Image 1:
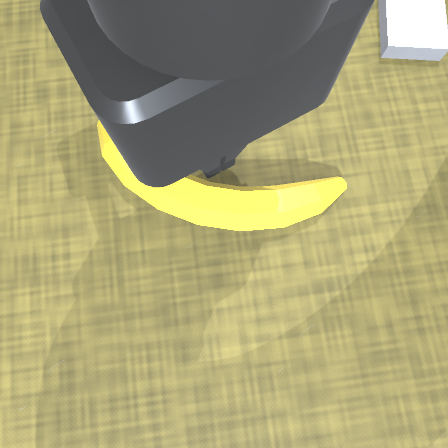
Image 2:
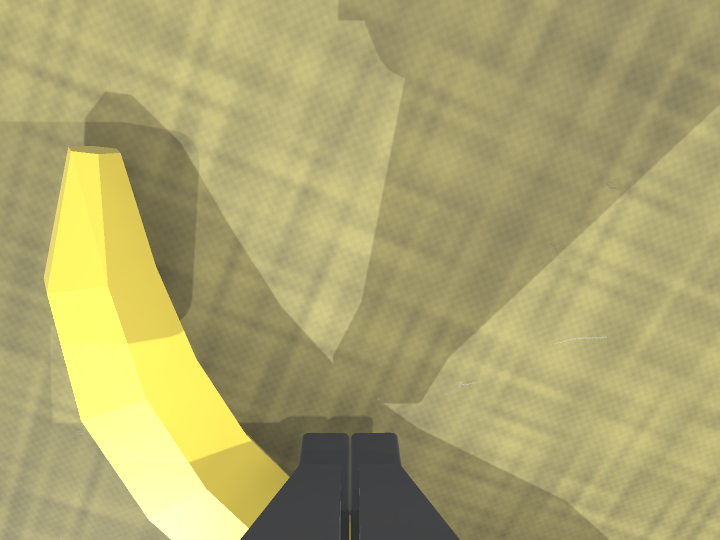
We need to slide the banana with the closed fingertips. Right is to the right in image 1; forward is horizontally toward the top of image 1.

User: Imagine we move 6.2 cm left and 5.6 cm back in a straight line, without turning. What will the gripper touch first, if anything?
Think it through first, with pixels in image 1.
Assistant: Path of the gripper's tip: (216, 163) to (114, 249)
Height above the table: 1.2 cm to 1.2 cm
After 0.3 cm, a finger hits the banana at (203, 180).
Answer: The banana
